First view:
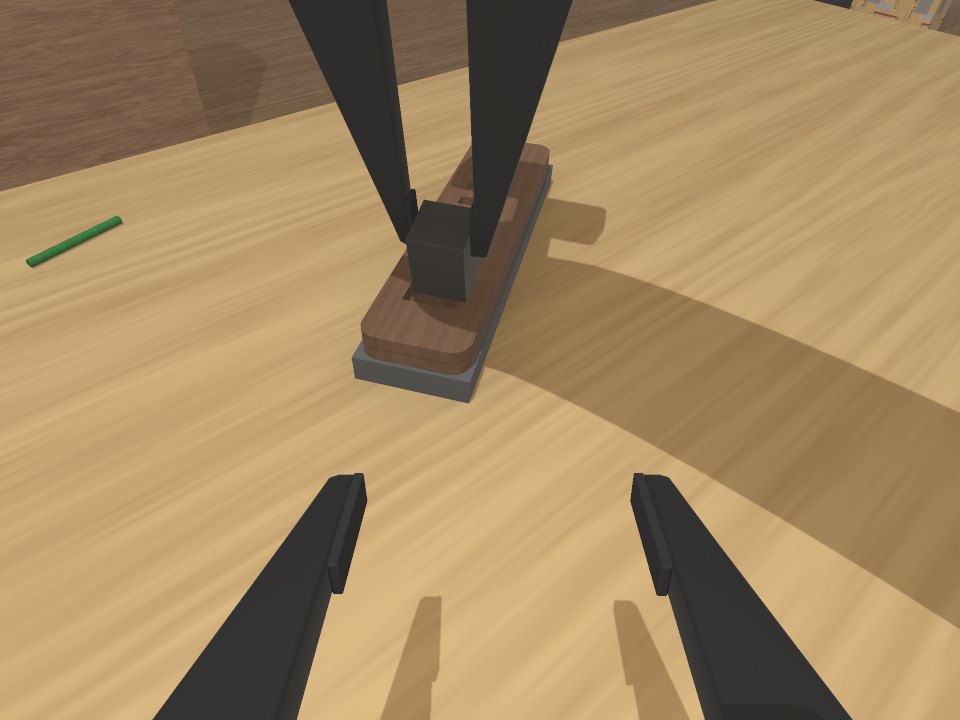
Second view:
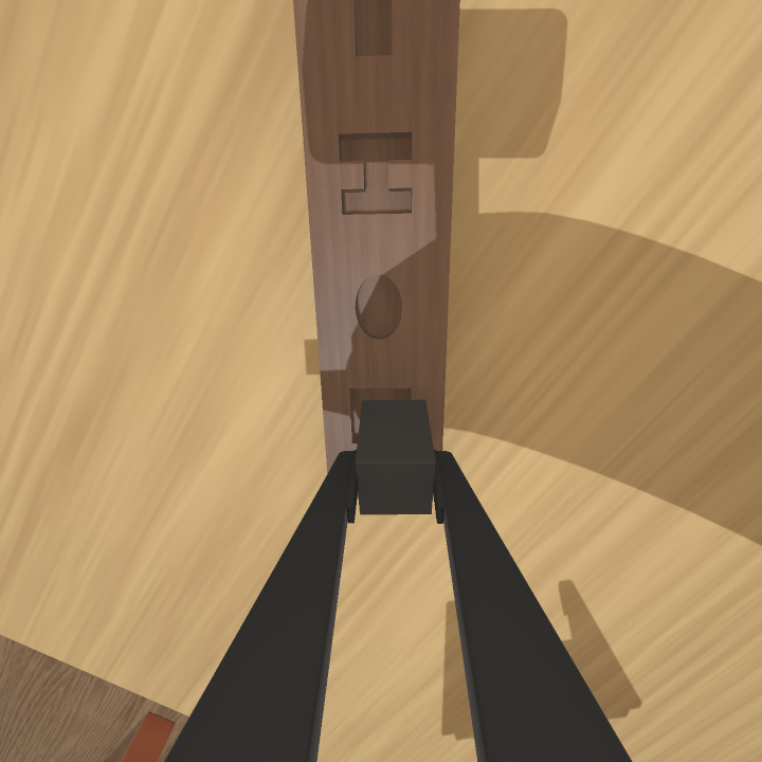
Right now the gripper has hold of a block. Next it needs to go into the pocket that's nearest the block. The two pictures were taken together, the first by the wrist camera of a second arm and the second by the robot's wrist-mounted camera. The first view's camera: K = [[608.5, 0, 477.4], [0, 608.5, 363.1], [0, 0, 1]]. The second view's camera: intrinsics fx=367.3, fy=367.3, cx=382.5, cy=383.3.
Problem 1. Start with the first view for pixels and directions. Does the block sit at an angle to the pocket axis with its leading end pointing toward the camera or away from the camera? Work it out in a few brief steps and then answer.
Leading end at (447, 277)
20 mm back along its center line: (444, 242)
If it were straight, that would be at (447, 234)
The difference has a component of 6.7 px toward the camera
At about 1.5 px/mm, that's 6.7 / 1.5 = 4.5 mm
Its tail end leans asin(4.5 / 20) = 13° that way, so its leading end points away from the camera
So: away

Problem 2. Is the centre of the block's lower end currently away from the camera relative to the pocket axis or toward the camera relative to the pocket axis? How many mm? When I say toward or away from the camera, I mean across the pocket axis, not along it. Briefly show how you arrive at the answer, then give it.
The first view: leading end at (447, 277), pocket at (436, 288)
The second view: leading end at (394, 424), pocket at (380, 416)
Let g be the gap along the axis, d the offset away from the first view's camera, and s the offset to the right in the first view
s ≈ 4.5 mm
In the first view it looks 3.9 mm out along the axis: 0.79 g + 0.61 d - 0.01 s = 3.9
In the second view it looks 2.3 mm out along the axis: 0.4 g - 0.84 d - 0.36 s = 2.3
Solving: g = 6.3 mm, d = -1.7 mm
So: toward, 1.7 mm

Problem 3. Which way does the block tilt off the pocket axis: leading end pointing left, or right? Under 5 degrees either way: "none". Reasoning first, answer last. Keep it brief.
Leading end at (447, 277)
20 mm back along its center line: (444, 242)
If it were straight, that would be at (447, 234)
The difference has a component of 3.2 px left
At about 2.7 px/mm, that's 3.2 / 2.7 = 1.2 mm
Its tail end leans asin(1.2 / 20) = 3° that way, so its leading end points right
So: none
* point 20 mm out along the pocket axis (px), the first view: (435, 246)
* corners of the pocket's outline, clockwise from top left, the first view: (419, 268), (469, 277), (454, 309), (401, 299)
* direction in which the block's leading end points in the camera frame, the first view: [0.02, 0.53, 0.85]
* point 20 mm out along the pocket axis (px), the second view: (378, 442)
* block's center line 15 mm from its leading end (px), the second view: (394, 454)
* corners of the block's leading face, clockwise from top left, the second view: (363, 400), (424, 400), (422, 446), (366, 446)
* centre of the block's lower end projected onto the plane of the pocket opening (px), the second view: (394, 417)
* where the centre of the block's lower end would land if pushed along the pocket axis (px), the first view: (447, 290)
